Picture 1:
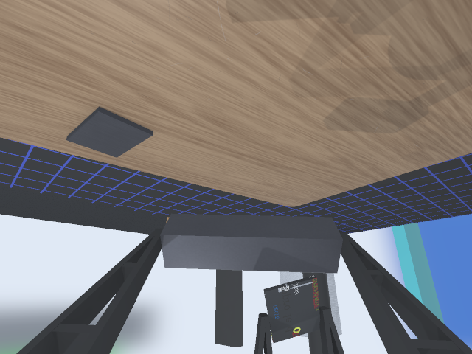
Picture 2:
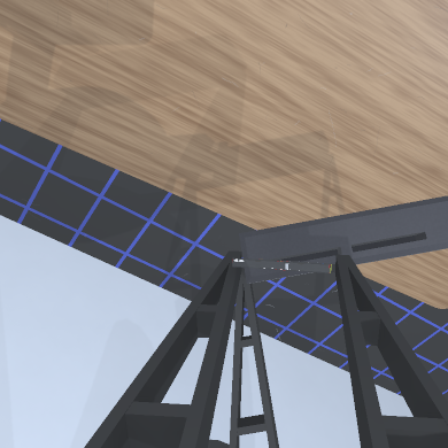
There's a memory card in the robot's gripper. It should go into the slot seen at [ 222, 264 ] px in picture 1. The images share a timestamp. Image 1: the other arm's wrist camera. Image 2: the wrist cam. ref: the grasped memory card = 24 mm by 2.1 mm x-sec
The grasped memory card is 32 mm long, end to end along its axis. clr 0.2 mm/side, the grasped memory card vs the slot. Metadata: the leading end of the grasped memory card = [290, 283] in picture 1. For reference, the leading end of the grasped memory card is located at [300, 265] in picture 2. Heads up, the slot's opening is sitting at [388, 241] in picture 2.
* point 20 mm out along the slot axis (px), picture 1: [223, 298]
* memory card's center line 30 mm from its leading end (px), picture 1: [296, 331]
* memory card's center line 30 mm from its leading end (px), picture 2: [281, 265]
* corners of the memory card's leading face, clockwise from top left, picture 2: [262, 259], [339, 264], [339, 271], [262, 266]
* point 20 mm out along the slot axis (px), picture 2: [403, 236]
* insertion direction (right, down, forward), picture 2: [0.08, 0.24, 0.97]
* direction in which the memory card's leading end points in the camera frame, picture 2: [0.23, 0.20, 0.95]
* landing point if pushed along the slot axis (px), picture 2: [299, 265]
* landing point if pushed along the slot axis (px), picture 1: [291, 270]
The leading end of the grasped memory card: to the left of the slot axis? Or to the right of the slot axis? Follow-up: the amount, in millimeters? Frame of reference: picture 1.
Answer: right, 30 mm
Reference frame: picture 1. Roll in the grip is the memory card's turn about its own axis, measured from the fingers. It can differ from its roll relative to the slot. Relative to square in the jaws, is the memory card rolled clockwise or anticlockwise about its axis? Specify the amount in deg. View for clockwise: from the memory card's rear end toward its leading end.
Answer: clockwise, 2°
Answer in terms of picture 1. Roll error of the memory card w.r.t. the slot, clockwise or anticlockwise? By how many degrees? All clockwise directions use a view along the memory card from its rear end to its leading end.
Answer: clockwise, 14°
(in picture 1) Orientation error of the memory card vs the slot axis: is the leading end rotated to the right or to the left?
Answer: left
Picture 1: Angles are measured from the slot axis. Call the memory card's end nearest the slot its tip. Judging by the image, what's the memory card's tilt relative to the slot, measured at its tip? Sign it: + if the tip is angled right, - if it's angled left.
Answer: -9°
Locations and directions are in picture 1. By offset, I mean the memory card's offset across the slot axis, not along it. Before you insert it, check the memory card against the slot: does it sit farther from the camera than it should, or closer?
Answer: Closer
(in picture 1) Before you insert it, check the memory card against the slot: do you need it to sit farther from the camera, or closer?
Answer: Farther
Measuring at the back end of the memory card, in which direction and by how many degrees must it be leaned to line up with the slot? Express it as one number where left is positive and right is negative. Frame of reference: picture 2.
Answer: -9°
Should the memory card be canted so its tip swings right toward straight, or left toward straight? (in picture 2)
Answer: Left
